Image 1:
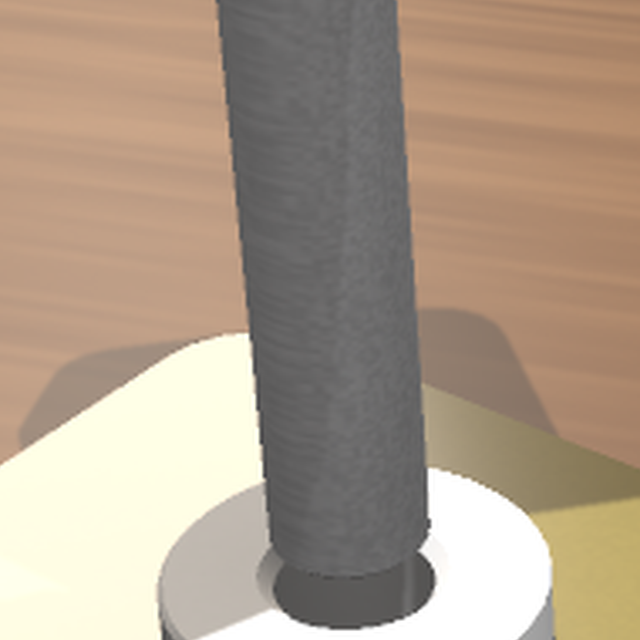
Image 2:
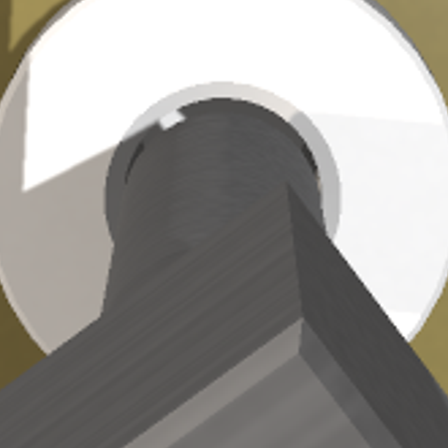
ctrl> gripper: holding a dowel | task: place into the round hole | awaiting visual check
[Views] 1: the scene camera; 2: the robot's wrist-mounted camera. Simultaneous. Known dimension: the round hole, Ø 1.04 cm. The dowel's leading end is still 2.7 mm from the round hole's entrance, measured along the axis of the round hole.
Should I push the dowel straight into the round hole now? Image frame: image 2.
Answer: Yes. It's lined up and straight, so push it straight in.
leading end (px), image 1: [350, 535]
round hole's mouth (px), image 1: [353, 570]
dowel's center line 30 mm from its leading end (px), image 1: [315, 111]
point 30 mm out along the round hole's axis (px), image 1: [319, 153]
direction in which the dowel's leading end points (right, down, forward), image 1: [0.05, 0.84, 0.55]
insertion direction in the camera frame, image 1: [0.05, 0.84, 0.55]
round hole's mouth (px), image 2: [222, 200]
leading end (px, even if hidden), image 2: [221, 210]
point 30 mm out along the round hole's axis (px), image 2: [221, 330]
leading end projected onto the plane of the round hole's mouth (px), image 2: [221, 200]
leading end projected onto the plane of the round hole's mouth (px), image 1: [353, 570]
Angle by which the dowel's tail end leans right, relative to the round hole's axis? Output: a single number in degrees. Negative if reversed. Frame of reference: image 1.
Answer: 0
